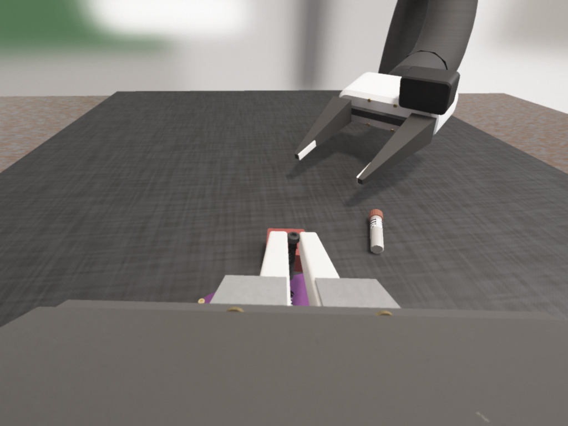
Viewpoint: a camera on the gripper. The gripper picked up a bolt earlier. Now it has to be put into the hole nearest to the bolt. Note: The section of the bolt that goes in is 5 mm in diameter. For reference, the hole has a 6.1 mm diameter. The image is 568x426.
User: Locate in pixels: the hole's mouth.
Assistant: (289, 294)

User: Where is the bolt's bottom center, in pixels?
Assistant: (289, 277)

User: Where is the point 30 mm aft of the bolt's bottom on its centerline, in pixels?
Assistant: (292, 241)

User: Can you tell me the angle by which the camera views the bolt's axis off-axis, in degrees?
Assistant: 46°

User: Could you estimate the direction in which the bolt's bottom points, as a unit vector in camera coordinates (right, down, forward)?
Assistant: [-0.06, 0.85, 0.52]

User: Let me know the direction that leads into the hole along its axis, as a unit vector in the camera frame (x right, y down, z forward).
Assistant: [-0.02, 0.81, 0.59]

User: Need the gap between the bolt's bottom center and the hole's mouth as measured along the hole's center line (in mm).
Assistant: 10 mm

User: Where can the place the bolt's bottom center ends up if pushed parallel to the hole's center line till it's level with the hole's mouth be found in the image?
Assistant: (289, 287)

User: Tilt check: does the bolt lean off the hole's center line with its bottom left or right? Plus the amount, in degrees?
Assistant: left, 2°

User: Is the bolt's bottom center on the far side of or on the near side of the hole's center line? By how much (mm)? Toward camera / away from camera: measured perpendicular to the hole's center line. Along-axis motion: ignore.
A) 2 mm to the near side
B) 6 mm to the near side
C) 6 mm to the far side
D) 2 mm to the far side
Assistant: C

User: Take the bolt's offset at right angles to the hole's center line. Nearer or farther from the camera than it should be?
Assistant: farther

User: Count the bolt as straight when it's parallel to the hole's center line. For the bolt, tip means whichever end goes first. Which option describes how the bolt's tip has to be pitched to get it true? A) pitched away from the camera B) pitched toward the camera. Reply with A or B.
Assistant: A

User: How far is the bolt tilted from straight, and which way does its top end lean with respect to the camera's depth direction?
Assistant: 5 degrees, top end away from the camera

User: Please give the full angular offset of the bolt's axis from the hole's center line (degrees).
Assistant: 5°
